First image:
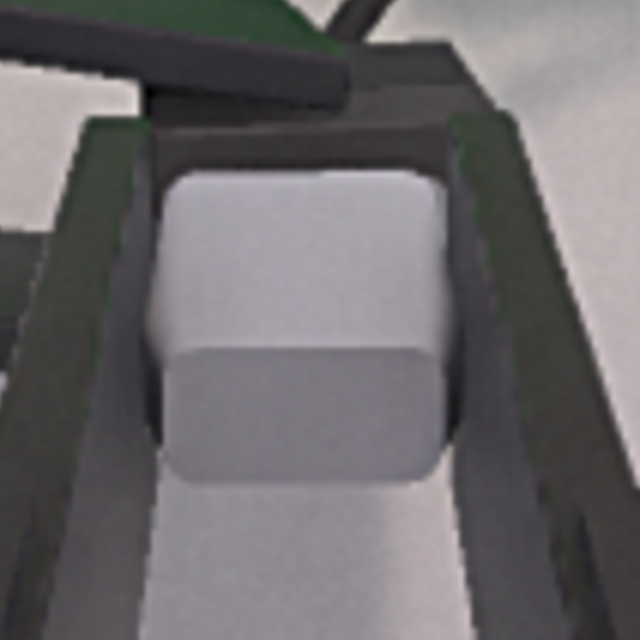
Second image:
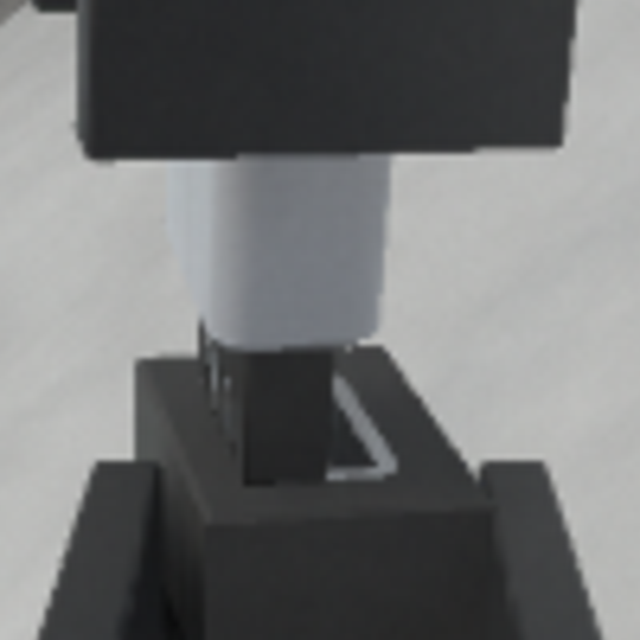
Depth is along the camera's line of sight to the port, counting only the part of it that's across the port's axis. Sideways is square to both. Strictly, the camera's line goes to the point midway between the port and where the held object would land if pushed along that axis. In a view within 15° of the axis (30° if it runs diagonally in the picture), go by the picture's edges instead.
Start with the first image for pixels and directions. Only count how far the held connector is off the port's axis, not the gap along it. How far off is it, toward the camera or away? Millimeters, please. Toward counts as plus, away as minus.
+3.6 mm
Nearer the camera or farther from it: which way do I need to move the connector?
Farther from it.
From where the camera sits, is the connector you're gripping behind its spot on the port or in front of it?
In front
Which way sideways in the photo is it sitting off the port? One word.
left
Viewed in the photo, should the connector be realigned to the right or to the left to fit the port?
Right
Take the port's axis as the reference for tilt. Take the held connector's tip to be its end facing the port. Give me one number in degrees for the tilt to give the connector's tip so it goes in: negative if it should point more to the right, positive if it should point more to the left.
+6°
